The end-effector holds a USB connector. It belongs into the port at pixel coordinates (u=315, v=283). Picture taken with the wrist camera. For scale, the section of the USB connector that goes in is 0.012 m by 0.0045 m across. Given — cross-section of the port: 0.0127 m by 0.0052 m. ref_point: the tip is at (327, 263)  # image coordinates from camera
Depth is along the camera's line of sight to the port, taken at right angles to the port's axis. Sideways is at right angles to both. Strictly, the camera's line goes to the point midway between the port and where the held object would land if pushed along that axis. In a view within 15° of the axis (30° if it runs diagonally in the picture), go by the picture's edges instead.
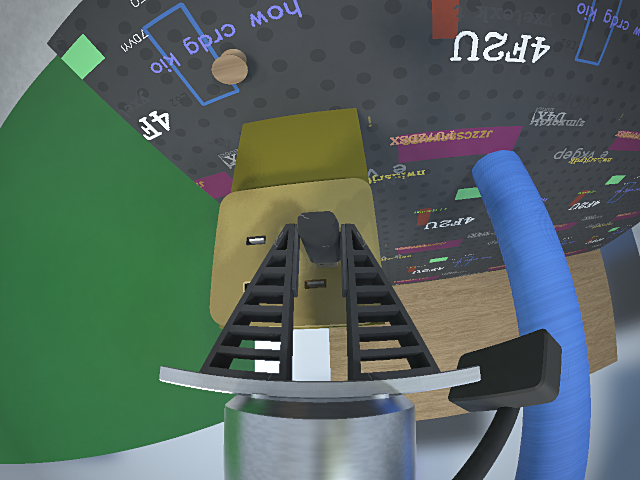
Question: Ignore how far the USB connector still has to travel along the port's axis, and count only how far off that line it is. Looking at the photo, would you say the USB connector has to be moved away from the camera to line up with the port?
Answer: No

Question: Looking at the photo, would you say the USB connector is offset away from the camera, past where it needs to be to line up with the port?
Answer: Yes

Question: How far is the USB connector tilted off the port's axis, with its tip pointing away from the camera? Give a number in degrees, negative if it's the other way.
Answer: -2

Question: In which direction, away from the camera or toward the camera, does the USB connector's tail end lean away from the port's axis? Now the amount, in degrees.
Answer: away, 2 deg

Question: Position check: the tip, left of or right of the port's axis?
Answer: right

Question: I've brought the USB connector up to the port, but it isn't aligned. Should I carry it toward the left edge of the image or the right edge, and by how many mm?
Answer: The left edge, 11.2 mm
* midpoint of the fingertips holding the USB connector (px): (320, 230)
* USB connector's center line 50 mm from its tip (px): (316, 222)
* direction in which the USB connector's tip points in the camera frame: [0.11, 0.42, 0.90]
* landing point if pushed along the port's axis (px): (327, 264)
